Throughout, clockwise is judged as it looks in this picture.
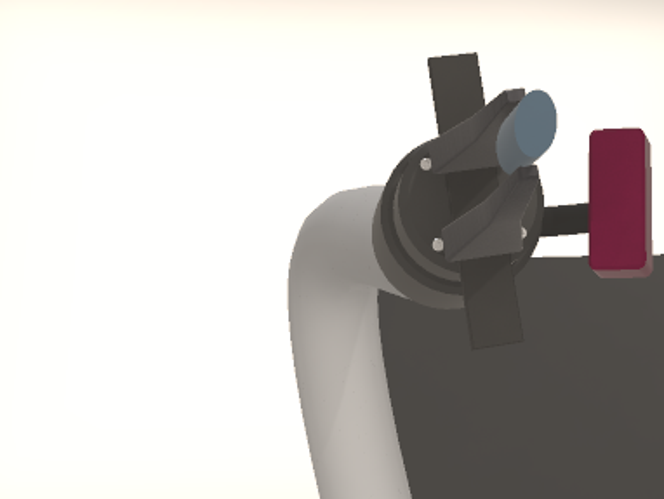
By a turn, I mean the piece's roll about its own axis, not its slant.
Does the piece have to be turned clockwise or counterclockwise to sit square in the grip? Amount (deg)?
Counterclockwise, 15°

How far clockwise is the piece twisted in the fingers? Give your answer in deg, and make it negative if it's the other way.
15
